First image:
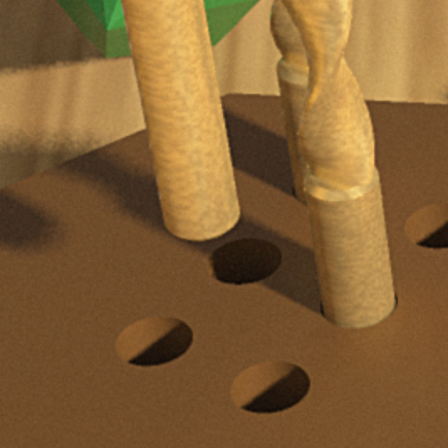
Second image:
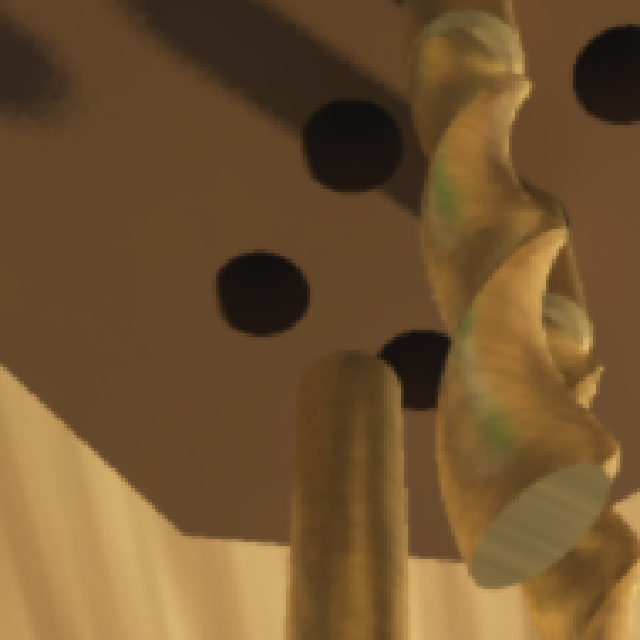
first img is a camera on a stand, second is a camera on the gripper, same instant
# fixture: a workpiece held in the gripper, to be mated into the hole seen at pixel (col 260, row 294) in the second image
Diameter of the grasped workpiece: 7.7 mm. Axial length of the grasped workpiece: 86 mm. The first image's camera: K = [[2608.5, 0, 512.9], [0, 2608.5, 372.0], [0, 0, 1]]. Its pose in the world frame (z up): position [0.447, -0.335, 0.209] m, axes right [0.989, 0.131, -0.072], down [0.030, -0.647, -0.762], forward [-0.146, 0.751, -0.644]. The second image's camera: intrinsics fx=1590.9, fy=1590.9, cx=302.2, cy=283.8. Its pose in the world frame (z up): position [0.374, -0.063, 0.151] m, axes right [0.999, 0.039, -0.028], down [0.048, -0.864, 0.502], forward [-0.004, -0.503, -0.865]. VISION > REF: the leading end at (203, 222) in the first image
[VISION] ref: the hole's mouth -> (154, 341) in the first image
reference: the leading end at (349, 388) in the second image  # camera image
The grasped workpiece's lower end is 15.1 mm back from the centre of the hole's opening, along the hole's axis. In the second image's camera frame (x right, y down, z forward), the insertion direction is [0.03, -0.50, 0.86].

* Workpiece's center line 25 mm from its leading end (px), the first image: (164, 13)
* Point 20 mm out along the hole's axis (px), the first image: (122, 188)
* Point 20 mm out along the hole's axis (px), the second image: (246, 434)
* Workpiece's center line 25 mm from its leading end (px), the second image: (348, 614)
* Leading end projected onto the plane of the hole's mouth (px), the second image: (349, 287)
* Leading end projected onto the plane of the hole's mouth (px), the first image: (224, 336)

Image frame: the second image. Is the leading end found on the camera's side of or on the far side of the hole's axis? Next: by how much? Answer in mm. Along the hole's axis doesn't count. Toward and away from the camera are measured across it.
Camera's side, 1.2 mm

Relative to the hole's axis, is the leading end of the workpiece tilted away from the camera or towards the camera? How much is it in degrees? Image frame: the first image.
0°

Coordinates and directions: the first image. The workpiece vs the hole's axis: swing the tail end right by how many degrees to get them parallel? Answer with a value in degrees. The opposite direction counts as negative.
0
